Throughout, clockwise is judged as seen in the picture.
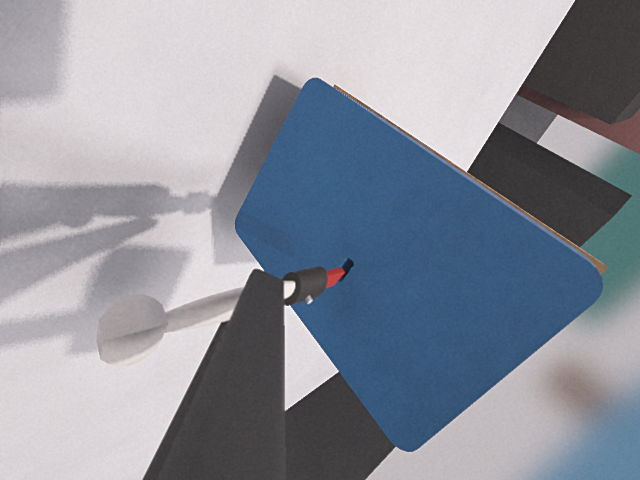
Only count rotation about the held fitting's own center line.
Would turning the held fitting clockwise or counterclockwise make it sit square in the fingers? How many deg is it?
counterclockwise, 8.8 degrees
